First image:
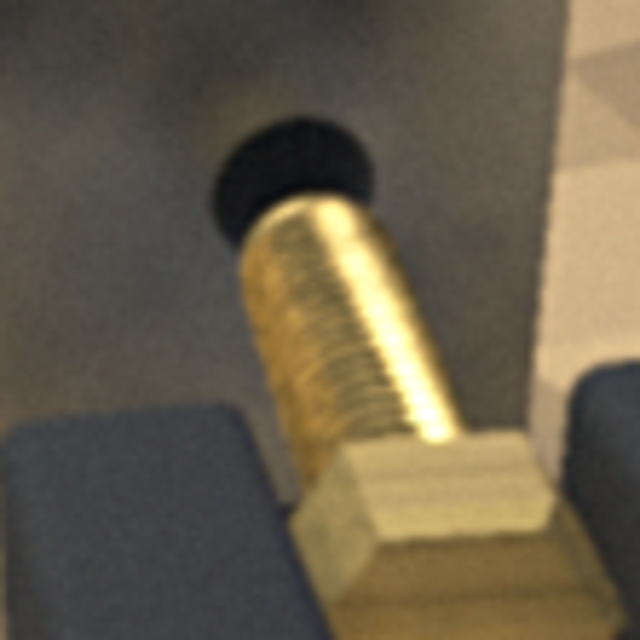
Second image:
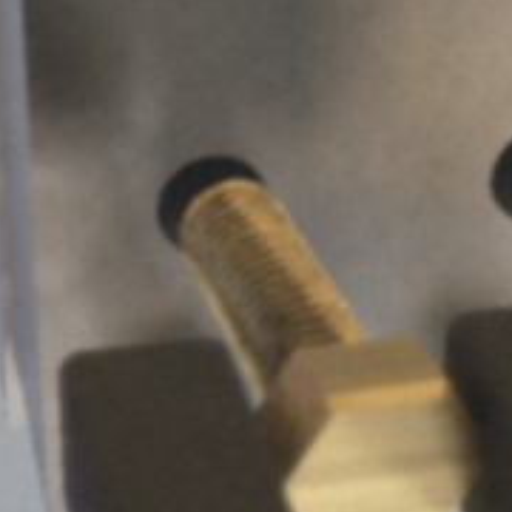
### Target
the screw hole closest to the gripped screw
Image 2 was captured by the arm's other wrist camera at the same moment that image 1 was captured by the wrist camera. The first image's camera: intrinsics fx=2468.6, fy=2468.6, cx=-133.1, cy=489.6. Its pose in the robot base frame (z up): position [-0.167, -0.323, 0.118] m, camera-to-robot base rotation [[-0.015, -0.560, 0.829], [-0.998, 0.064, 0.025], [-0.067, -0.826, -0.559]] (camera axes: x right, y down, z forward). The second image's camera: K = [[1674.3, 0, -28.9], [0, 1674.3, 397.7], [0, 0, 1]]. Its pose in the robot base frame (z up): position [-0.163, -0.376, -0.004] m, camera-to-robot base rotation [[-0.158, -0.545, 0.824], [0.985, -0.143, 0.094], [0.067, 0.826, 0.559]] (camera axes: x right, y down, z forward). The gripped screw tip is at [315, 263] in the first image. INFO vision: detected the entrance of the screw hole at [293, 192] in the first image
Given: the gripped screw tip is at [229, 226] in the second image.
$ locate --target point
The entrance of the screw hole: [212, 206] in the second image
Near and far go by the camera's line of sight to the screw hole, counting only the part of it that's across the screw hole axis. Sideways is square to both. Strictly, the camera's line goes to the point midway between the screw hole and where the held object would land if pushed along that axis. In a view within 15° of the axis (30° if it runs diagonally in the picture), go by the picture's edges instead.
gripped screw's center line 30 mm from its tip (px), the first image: [443, 614]
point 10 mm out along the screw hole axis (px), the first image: [340, 285]
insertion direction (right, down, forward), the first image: [-0.09, -0.55, 0.83]
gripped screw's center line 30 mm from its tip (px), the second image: [369, 461]
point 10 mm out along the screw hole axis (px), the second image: [240, 269]
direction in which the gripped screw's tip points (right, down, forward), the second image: [-0.15, -0.55, 0.82]
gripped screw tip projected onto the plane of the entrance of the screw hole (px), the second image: [214, 192]
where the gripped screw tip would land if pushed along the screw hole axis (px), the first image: [290, 213]

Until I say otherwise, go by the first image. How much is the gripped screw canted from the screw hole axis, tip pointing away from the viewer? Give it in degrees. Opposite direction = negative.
2

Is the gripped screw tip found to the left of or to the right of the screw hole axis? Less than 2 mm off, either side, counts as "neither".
neither

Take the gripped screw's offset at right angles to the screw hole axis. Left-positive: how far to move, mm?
-1 mm

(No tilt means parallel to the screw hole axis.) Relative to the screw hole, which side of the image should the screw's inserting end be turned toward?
Left

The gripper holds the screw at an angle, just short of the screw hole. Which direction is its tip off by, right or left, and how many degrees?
Right, 3 degrees

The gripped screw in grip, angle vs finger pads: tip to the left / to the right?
right

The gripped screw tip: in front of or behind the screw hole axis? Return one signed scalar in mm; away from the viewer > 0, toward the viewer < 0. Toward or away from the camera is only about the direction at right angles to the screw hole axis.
1

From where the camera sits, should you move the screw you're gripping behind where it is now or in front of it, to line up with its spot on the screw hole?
In front

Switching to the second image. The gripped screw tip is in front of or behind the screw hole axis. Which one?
in front
